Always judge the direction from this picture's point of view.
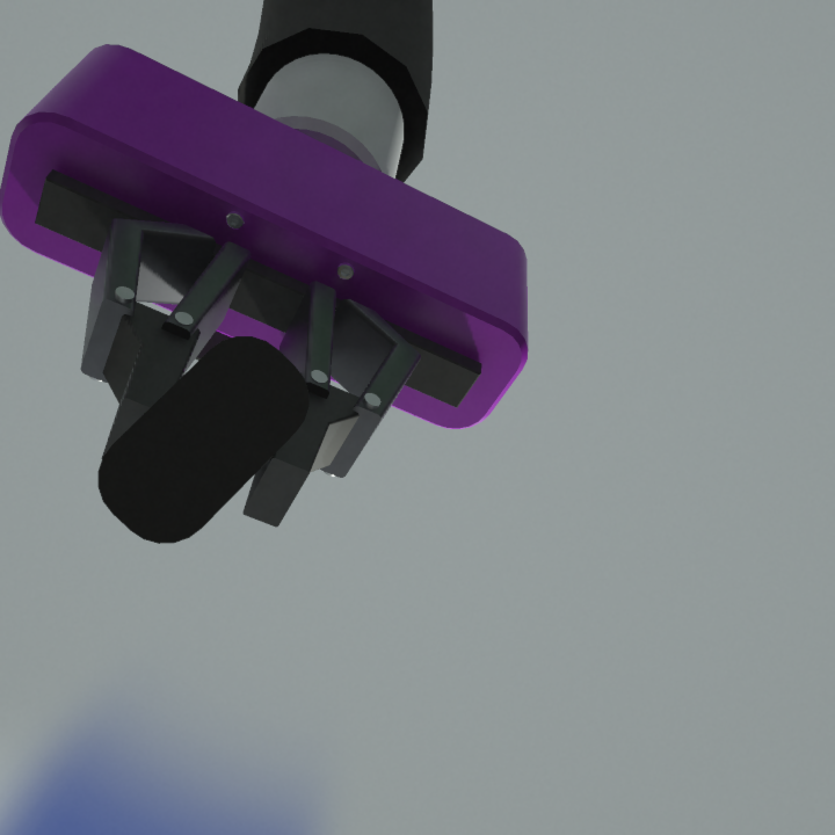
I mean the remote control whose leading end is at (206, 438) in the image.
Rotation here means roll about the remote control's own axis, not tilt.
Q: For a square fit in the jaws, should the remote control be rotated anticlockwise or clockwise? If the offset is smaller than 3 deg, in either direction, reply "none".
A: anticlockwise
